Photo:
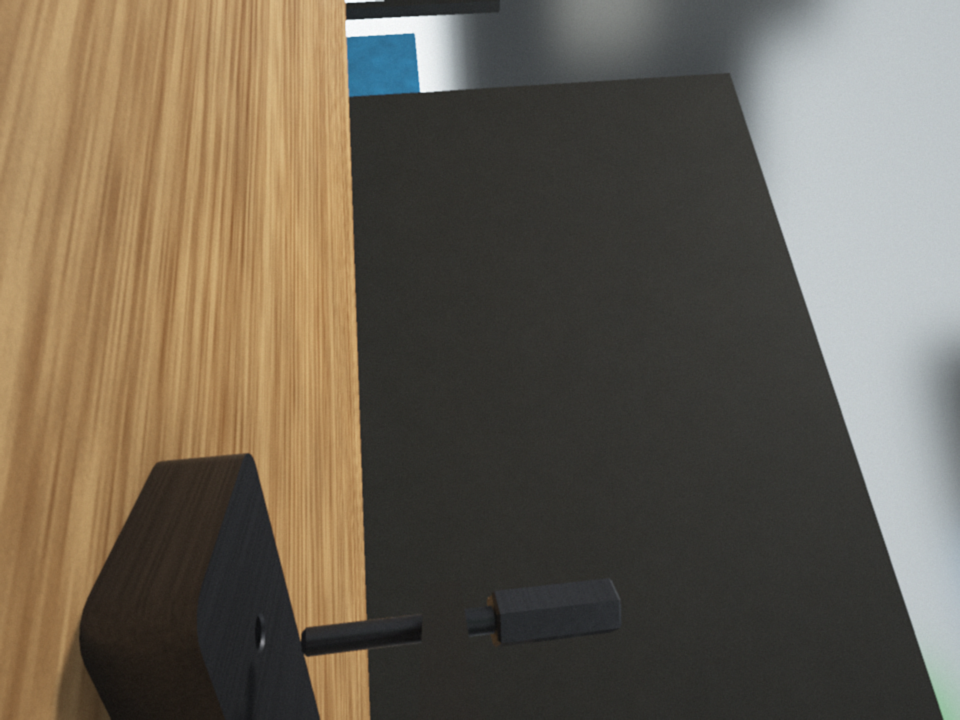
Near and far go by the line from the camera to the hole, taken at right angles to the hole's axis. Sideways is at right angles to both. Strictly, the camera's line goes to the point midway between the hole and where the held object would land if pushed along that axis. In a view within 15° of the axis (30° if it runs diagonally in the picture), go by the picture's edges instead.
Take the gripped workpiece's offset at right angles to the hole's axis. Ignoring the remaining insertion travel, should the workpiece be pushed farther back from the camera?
Yes.

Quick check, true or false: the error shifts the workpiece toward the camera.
True

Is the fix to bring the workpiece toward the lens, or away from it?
Away from the lens, 2.9 mm.

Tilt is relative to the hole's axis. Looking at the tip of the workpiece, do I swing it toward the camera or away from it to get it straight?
Away

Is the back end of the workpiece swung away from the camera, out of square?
Yes

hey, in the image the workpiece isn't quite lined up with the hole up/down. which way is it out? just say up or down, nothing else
down

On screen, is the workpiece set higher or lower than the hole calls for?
lower
